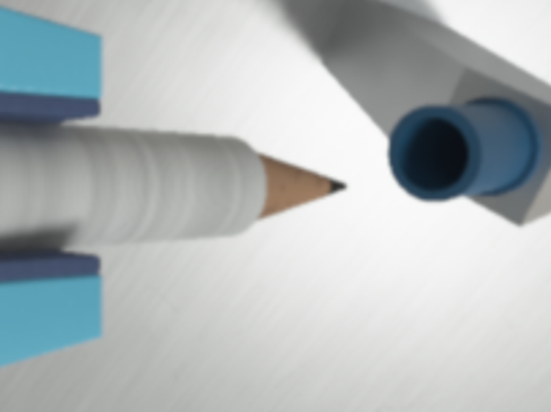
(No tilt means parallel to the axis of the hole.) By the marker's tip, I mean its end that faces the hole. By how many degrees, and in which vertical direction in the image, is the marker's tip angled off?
6° down
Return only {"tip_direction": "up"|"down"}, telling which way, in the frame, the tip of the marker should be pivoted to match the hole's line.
{"tip_direction": "up"}
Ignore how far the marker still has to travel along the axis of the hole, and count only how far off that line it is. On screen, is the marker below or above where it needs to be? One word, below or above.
below
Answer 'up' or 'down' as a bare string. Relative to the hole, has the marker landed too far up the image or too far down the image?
down
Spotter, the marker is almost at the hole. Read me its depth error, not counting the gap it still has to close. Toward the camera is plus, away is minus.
-4 mm
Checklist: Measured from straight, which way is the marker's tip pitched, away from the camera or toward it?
The tip is pitched 6° toward the camera.
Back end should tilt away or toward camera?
toward
